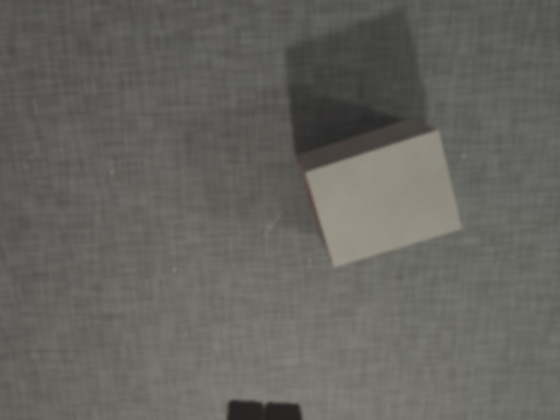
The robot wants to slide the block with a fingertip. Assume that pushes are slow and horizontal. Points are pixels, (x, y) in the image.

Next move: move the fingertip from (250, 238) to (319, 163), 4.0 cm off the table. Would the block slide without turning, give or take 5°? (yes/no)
no
